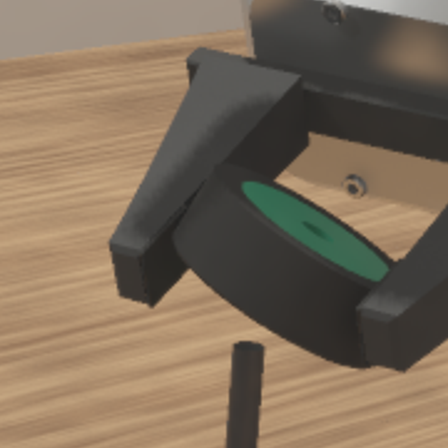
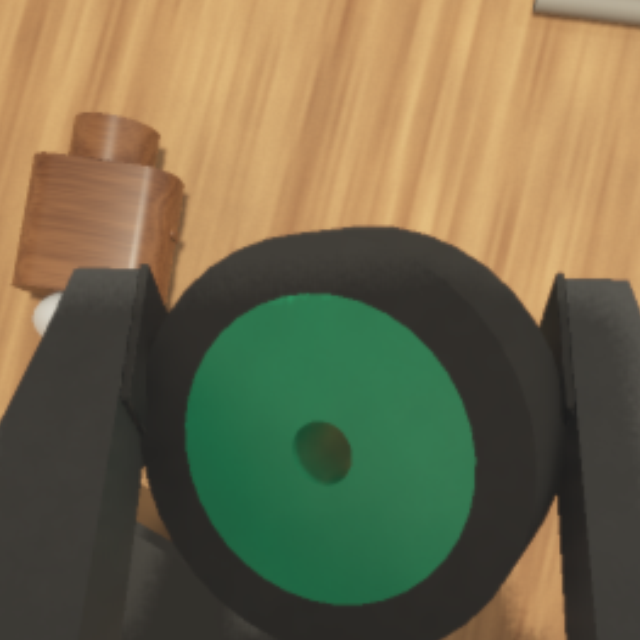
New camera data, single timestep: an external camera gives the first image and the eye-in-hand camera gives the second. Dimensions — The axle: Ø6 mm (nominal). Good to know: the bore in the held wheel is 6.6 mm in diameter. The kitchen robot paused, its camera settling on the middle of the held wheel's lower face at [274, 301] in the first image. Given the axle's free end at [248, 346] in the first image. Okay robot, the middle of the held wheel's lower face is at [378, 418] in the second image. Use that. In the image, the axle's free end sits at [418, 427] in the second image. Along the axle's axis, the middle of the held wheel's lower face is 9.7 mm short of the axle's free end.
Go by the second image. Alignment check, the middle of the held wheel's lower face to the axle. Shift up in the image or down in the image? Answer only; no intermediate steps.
down

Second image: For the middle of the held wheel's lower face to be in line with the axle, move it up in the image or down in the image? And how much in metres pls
0.0009 m down

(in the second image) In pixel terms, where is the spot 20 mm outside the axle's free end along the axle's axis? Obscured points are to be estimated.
[428, 425]

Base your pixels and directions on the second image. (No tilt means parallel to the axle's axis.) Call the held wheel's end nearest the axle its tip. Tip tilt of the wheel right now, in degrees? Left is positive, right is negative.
-23°

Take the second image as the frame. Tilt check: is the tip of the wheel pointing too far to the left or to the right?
right

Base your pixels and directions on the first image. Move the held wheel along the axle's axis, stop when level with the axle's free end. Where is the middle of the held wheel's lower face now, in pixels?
[270, 353]

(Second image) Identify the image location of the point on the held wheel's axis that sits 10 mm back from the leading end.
[342, 440]

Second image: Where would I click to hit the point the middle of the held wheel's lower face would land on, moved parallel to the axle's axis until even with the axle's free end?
[378, 420]

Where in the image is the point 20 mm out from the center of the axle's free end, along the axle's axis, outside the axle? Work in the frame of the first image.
[256, 239]

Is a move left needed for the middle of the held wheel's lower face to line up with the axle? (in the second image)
no

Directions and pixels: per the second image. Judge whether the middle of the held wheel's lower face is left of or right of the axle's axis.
left

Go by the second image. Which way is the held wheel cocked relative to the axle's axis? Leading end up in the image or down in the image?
up

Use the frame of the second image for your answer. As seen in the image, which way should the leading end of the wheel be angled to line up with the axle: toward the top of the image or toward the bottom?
bottom

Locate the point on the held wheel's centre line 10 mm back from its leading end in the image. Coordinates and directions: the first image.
[303, 255]

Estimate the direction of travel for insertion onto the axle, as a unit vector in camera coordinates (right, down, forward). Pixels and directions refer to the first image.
[-0.08, 0.91, 0.41]

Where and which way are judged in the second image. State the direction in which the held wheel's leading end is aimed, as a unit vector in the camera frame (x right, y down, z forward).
[0.36, -0.19, 0.91]

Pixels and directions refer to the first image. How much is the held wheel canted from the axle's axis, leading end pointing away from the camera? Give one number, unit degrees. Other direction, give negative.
-2

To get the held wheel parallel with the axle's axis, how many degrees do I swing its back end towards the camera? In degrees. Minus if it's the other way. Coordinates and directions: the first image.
2
